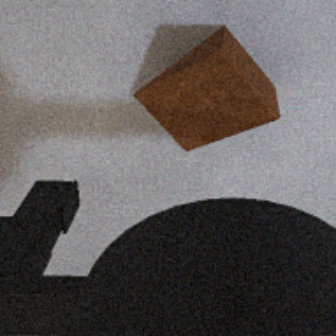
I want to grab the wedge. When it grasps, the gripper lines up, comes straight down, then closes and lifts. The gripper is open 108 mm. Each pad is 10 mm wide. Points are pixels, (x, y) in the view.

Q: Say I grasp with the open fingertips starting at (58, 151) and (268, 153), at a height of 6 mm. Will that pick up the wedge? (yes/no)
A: no
